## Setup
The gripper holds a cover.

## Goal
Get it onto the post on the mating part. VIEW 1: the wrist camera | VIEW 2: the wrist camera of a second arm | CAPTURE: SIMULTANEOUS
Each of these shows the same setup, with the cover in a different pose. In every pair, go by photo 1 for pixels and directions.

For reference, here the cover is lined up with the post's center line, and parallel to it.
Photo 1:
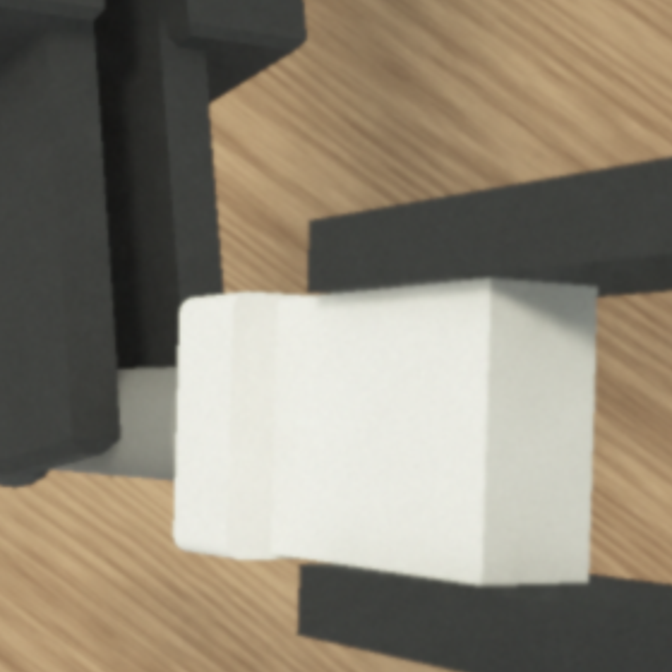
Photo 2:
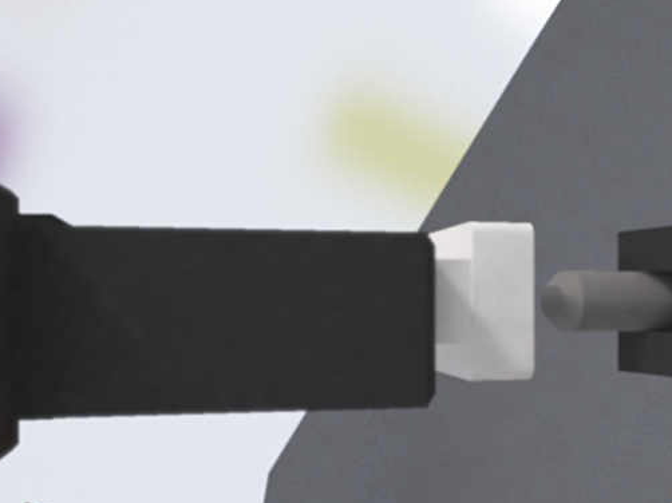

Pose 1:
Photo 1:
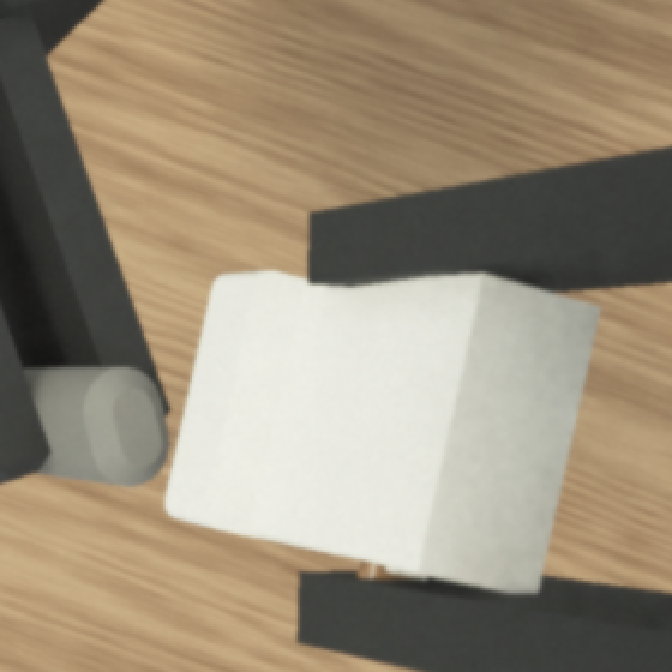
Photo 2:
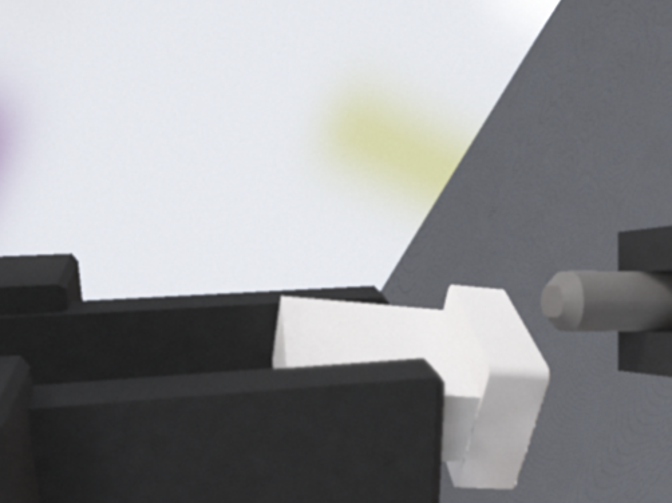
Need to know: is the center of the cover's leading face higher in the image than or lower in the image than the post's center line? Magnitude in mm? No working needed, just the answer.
1.9 mm higher

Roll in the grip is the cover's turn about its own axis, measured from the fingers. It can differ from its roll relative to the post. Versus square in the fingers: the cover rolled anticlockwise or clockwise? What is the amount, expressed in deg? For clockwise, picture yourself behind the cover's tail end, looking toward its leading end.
11° clockwise

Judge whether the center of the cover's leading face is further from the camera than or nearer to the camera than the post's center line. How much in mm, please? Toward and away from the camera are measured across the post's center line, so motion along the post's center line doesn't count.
12.0 mm further

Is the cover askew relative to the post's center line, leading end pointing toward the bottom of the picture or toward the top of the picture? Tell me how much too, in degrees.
2° up

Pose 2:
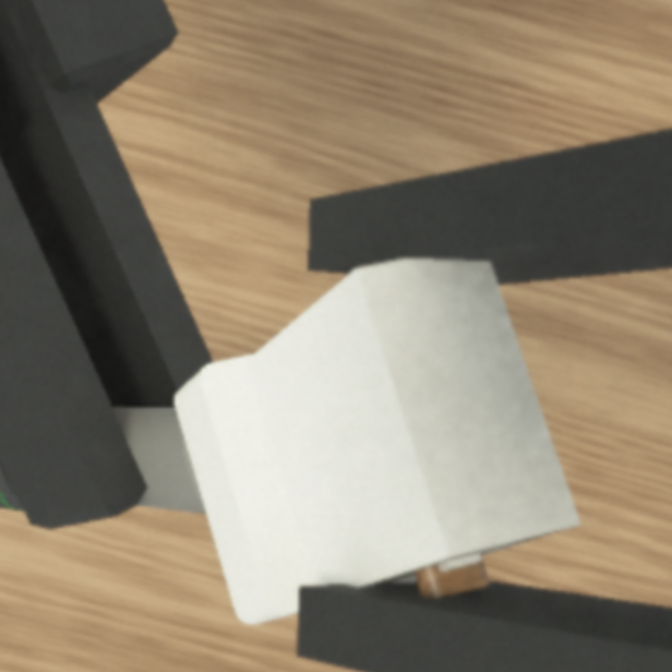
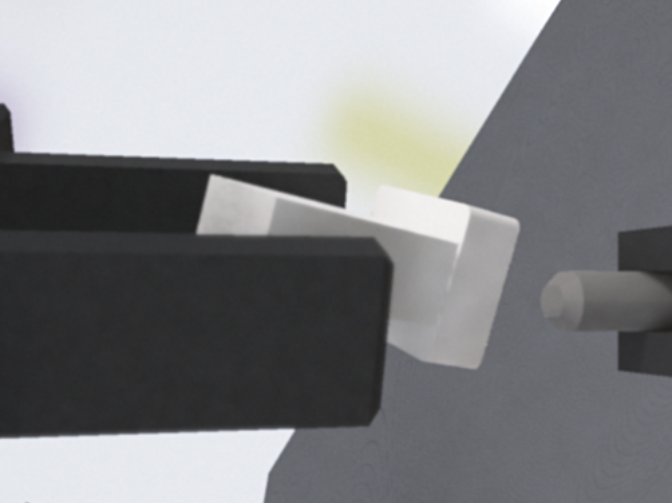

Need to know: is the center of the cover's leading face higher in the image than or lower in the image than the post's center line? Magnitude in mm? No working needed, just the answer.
1.7 mm lower

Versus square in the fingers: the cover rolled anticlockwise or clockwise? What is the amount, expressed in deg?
14° anticlockwise

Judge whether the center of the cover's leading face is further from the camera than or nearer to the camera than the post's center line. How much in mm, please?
2.7 mm nearer

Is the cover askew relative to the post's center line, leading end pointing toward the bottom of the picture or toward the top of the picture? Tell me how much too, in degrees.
13° down
